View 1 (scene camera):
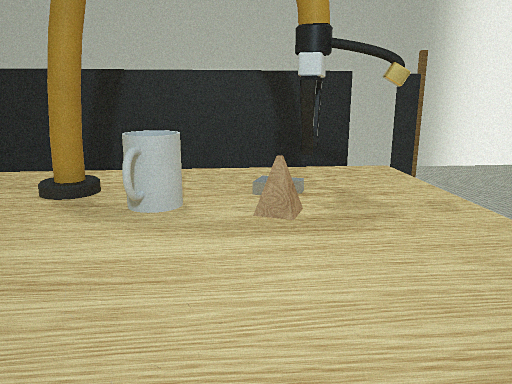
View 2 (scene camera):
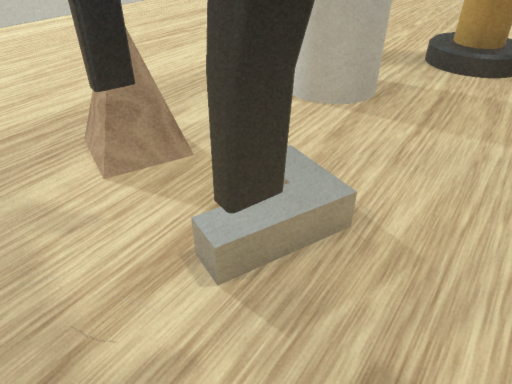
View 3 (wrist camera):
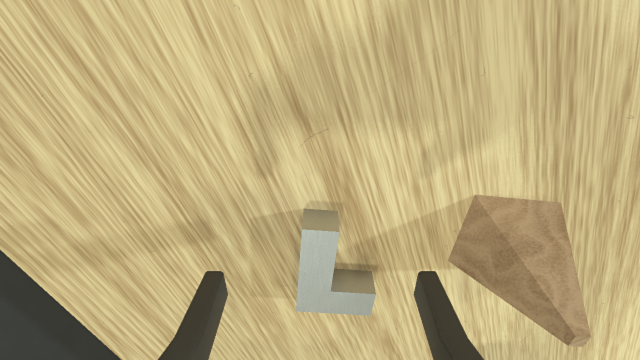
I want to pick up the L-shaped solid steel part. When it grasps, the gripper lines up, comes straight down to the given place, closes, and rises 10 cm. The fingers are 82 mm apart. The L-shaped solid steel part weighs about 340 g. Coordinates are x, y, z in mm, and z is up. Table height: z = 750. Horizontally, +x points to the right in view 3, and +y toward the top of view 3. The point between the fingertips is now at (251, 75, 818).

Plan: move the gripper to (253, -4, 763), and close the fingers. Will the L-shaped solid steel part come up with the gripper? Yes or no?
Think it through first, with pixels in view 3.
Open fingertips: (265, 302) and (383, 302)
Their height above the table: 13 mm
Way in: clear.
The fingers overlap it by 7 mm from their tips.
Width at the pads: 52 mm
Once gripped, the pads press on it about 5° from head-on.
Weight: about 340 g
Center of mass: (326, 272), 26 mm horizontally from the middle of where it's gripped
The pads can hold that.
Answer: Yes
